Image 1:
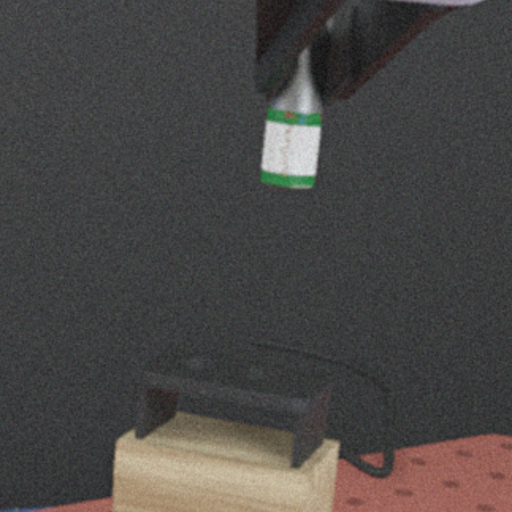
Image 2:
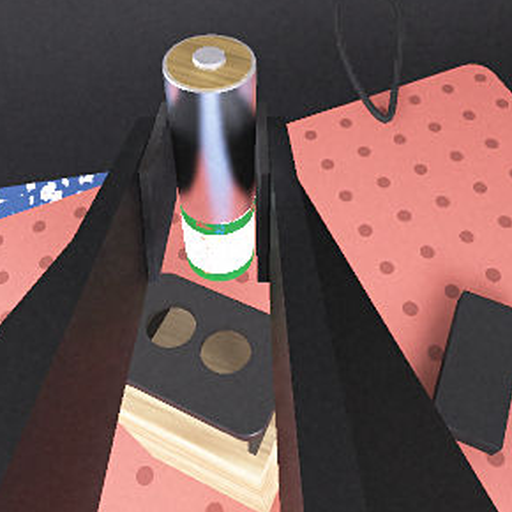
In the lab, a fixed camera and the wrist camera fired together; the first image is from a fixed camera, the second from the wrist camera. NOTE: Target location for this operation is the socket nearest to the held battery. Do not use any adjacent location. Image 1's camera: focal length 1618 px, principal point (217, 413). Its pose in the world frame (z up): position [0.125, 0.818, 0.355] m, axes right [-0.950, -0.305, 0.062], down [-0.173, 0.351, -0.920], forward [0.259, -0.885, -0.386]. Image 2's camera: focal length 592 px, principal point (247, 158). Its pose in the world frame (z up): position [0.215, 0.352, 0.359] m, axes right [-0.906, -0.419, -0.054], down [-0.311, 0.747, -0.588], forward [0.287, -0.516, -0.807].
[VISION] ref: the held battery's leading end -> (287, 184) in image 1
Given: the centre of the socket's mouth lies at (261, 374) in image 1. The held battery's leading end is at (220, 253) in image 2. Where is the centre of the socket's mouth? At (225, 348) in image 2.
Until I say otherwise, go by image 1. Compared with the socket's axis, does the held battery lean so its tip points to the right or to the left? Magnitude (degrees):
0°
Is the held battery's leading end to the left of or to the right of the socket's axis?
right
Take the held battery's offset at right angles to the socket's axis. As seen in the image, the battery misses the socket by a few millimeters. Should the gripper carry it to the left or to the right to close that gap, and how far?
To the left, 1.4 mm
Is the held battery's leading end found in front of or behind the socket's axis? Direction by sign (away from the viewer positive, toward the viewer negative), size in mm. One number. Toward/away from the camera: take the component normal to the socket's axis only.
-5.2
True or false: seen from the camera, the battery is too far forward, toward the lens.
True
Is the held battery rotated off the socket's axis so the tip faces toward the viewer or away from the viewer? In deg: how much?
0°
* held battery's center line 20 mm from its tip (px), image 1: (293, 125)
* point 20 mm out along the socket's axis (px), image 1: (267, 320)
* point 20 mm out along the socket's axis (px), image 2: (224, 321)
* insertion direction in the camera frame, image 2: [0.00, 0.68, 0.73]
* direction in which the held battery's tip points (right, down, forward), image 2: [0.00, 0.69, 0.73]
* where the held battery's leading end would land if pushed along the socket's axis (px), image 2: (226, 362)
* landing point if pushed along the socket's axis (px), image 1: (265, 378)
